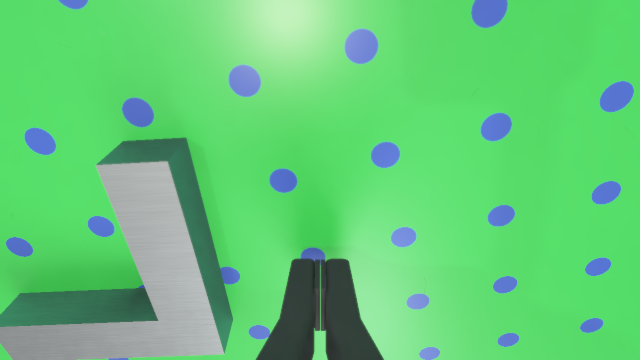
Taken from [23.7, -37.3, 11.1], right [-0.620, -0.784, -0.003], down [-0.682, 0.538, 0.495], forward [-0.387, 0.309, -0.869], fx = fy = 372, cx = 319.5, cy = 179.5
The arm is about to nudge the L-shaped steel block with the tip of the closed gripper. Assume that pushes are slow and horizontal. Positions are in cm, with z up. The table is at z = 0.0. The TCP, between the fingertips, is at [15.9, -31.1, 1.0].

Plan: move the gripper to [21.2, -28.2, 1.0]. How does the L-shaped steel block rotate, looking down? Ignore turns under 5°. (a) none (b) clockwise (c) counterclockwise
c

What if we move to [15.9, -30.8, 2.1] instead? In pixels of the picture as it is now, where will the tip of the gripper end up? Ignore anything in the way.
[314, 307]

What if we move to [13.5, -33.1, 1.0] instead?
[400, 292]

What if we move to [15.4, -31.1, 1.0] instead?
[327, 286]

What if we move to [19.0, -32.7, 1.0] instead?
[299, 202]

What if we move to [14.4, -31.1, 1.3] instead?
[343, 308]
